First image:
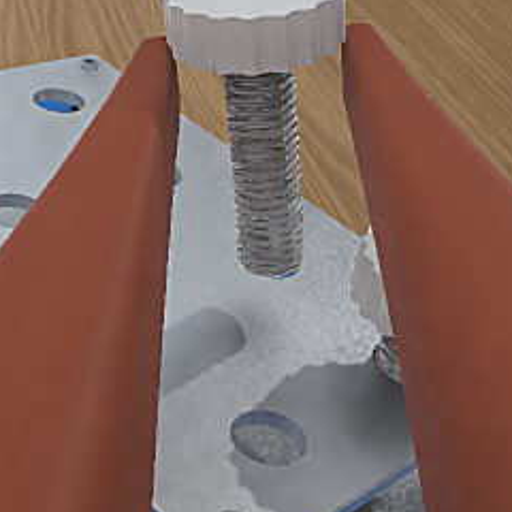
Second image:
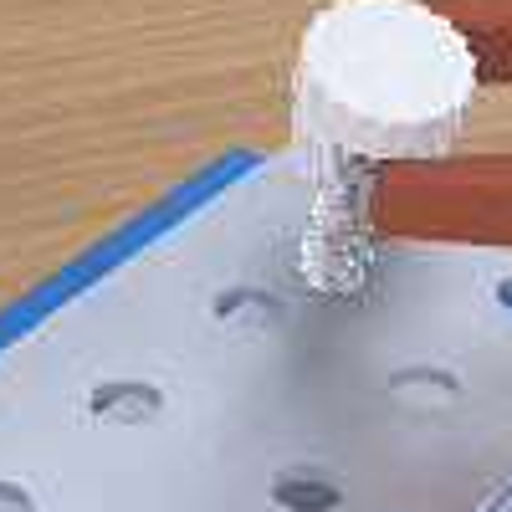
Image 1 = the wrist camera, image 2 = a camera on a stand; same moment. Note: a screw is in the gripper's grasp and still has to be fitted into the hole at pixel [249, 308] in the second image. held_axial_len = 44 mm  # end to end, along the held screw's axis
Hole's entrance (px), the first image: (268, 259)
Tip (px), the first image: (271, 260)
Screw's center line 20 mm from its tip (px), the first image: (264, 144)
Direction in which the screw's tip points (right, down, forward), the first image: [0.07, 0.85, 0.52]
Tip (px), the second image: (332, 267)
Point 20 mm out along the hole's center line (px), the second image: (261, 191)
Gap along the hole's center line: 7.3 mm
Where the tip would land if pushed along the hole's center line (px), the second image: (327, 309)
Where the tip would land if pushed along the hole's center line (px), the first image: (261, 298)
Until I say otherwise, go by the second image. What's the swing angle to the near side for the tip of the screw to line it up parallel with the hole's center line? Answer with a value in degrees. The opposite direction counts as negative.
15
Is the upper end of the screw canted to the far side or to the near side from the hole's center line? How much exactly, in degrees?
15° to the near side
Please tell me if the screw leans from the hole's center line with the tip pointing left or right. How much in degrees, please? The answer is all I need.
6° left
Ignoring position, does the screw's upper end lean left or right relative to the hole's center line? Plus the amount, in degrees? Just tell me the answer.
6° right
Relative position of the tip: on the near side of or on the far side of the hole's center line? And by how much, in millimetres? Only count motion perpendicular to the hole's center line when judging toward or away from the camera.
1.7 mm to the far side
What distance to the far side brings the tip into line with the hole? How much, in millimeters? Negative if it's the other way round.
-1.7
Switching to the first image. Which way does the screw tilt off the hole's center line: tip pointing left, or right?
Right
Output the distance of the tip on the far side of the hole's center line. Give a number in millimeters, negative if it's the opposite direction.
-11.2
